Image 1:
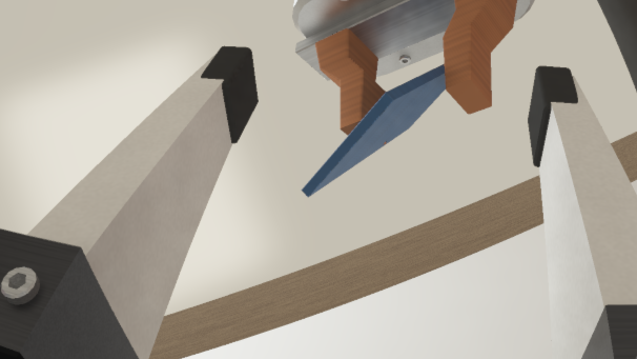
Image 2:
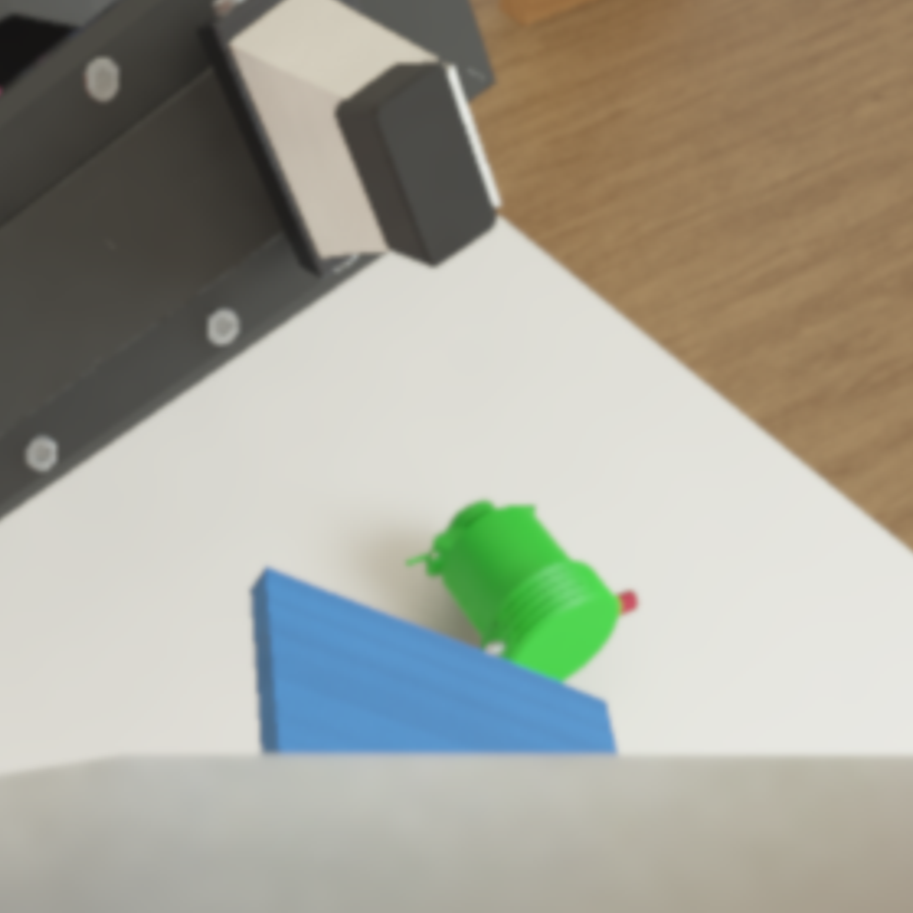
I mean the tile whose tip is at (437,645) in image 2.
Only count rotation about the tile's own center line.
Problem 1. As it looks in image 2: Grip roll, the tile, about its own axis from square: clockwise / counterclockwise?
clockwise
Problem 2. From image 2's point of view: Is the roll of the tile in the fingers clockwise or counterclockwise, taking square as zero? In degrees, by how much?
clockwise, 25°
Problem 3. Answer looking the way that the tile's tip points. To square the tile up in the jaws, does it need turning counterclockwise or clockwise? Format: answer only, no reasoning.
counterclockwise
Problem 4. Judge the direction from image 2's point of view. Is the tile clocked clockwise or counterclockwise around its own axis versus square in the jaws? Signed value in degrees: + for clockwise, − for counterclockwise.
25
